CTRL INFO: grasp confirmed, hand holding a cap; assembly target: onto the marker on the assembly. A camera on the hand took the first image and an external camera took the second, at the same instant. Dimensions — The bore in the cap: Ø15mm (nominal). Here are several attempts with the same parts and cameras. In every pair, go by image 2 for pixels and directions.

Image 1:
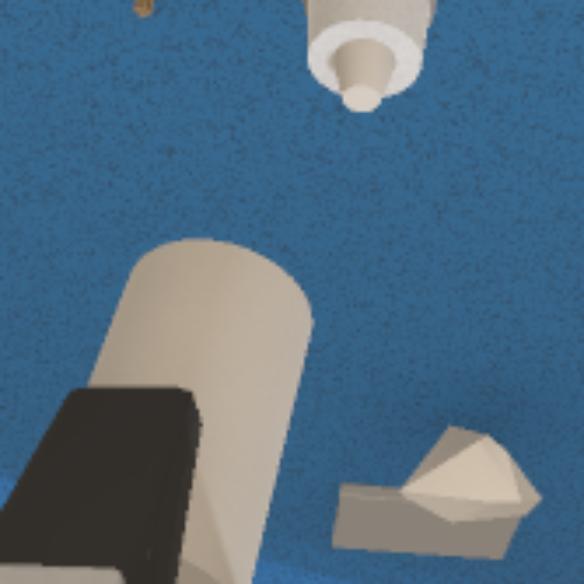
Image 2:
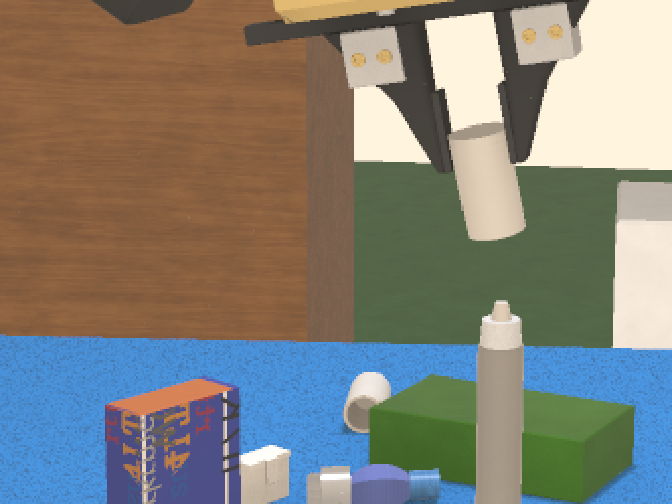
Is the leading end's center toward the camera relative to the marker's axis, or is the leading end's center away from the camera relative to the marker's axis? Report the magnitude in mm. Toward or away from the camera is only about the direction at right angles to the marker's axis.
toward, 12.2 mm
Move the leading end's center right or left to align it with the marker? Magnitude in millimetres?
right, 1.7 mm
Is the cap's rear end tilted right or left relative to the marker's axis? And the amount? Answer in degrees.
left, 11.4°
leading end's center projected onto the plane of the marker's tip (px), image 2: (496, 311)

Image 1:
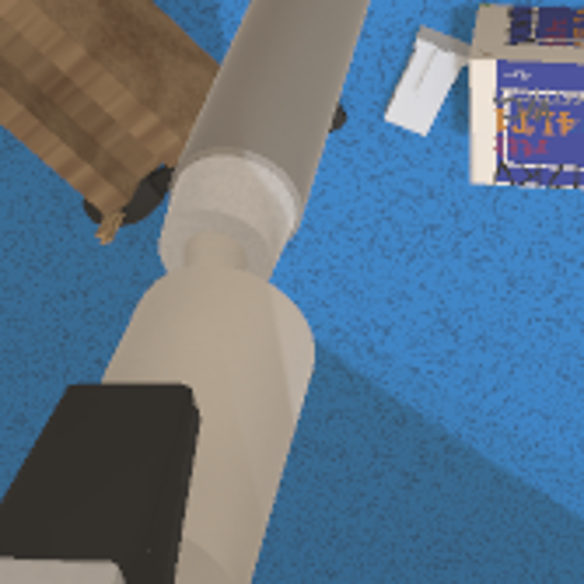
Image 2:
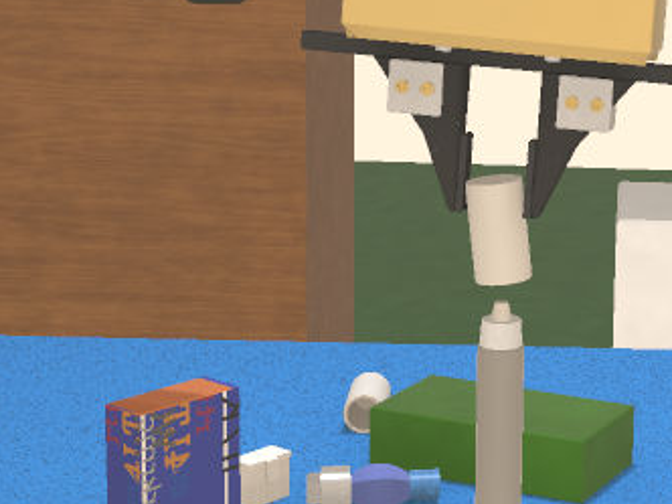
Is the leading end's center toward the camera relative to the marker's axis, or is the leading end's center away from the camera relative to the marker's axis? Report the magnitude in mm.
away, 3.9 mm
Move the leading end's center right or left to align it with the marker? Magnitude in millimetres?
left, 0.6 mm
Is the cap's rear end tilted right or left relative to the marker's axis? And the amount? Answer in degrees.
left, 6.7°
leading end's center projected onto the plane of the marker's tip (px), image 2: (503, 298)

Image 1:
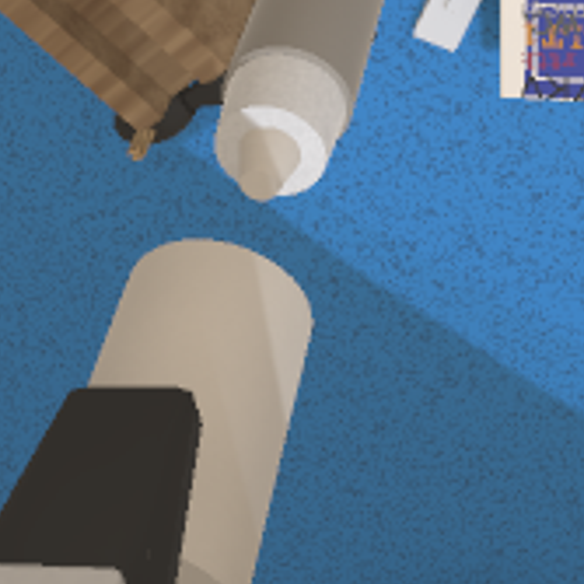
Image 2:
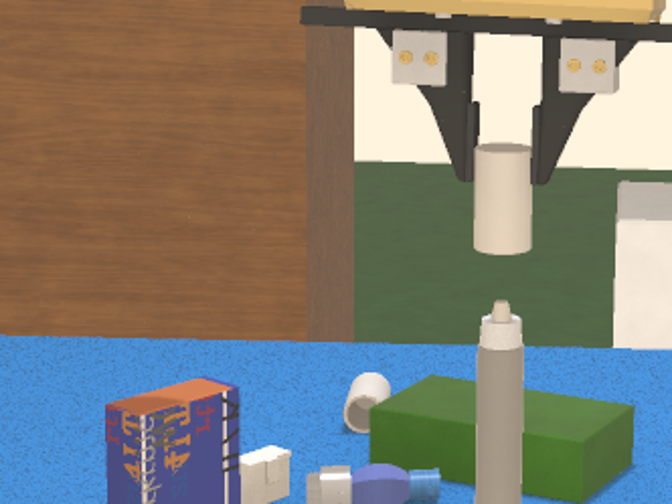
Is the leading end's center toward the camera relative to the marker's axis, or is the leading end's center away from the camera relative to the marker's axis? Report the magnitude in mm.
0.0 mm
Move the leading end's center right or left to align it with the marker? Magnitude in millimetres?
0.0 mm
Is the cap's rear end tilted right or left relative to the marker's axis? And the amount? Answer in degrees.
0.0°
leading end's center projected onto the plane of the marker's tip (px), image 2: (501, 301)
